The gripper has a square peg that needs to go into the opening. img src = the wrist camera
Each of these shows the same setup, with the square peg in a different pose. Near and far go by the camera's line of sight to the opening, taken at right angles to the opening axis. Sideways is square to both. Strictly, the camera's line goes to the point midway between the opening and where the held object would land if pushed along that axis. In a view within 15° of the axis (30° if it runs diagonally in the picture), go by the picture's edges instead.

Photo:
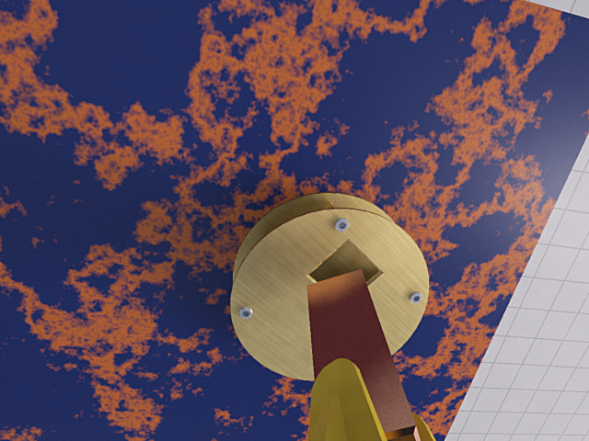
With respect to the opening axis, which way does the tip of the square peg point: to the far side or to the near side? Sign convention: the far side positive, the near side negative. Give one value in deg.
-1
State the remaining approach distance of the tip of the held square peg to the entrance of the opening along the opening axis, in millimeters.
19 mm

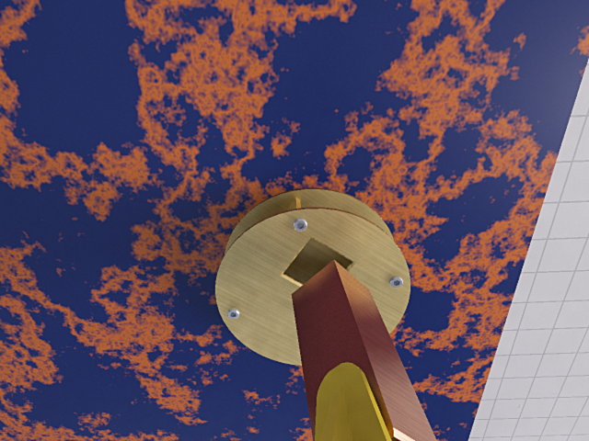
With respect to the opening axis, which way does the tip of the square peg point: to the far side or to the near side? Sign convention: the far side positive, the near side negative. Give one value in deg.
-4
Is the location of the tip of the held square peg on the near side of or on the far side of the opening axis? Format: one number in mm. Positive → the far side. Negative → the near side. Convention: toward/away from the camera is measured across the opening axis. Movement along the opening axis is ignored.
-5
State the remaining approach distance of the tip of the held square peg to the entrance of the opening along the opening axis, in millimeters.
25 mm

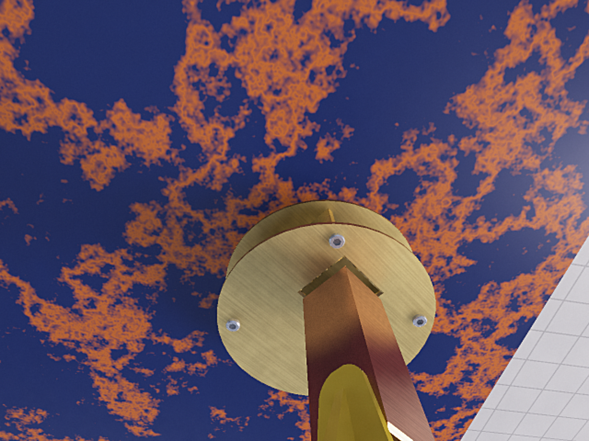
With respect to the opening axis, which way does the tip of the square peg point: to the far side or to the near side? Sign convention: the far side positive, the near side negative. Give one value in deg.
0
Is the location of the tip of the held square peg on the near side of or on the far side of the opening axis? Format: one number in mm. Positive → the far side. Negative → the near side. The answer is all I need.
0
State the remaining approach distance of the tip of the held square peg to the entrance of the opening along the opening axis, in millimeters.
4 mm

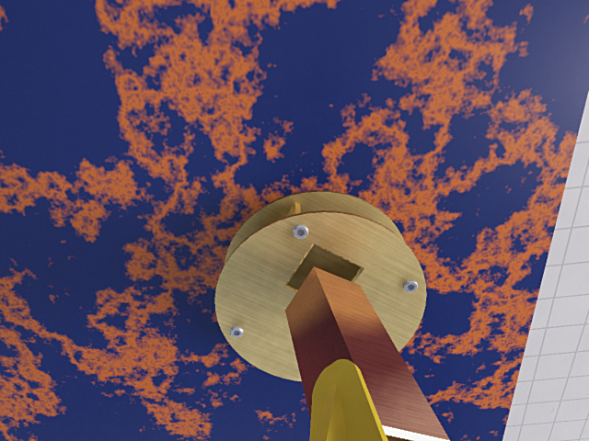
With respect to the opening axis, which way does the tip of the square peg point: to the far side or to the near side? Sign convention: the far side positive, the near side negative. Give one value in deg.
-2
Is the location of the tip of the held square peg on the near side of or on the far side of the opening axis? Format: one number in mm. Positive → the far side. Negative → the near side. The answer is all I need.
+1
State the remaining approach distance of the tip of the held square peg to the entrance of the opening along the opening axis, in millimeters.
12 mm

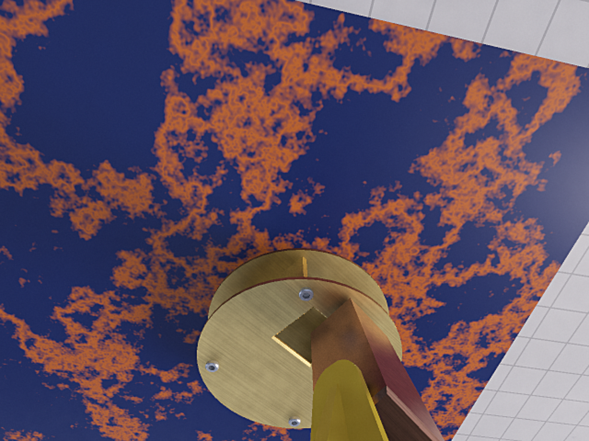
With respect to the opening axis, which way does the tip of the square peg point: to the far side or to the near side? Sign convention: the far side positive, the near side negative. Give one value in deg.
+20
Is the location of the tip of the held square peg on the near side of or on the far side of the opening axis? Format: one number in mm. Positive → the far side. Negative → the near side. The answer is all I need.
-6
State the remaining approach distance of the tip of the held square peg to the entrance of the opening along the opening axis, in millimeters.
6 mm

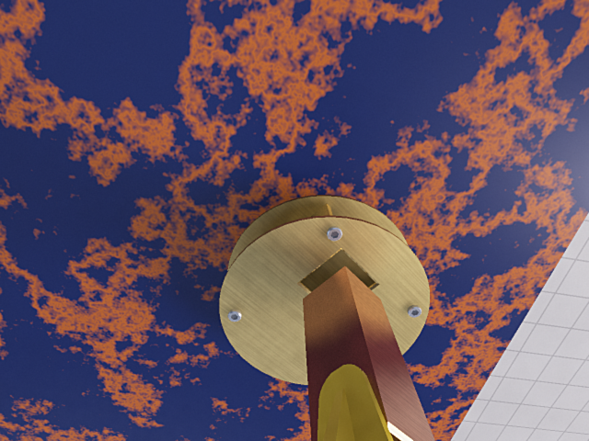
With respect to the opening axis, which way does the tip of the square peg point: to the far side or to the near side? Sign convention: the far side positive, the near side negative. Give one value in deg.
0
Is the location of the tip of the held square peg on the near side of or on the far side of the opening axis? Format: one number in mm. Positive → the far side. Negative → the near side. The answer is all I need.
0
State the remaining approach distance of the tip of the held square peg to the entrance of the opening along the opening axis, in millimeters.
11 mm

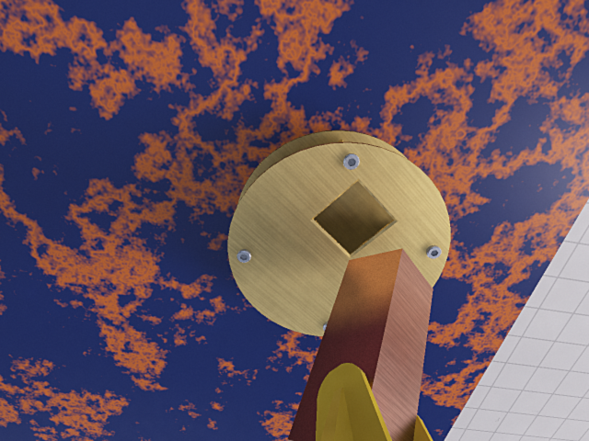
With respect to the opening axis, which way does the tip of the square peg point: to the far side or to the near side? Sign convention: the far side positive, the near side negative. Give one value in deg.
-10
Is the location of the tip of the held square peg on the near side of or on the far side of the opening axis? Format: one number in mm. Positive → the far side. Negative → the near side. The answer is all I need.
+18
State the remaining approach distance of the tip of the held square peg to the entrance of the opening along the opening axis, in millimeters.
22 mm

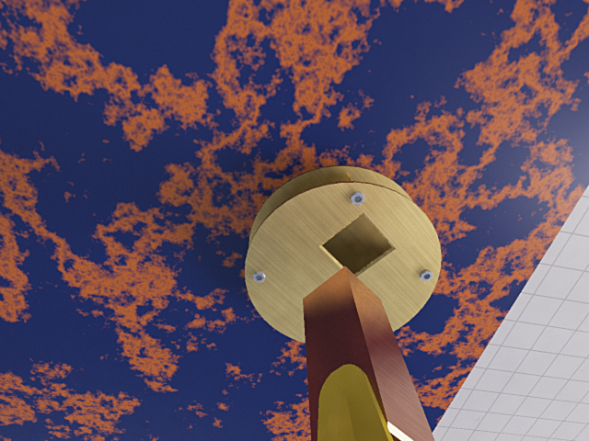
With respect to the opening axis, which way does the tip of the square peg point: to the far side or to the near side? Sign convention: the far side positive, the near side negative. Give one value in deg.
+1
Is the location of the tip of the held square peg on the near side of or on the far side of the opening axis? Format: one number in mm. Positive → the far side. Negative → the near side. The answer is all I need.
+5
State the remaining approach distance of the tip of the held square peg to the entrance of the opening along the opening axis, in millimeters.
29 mm
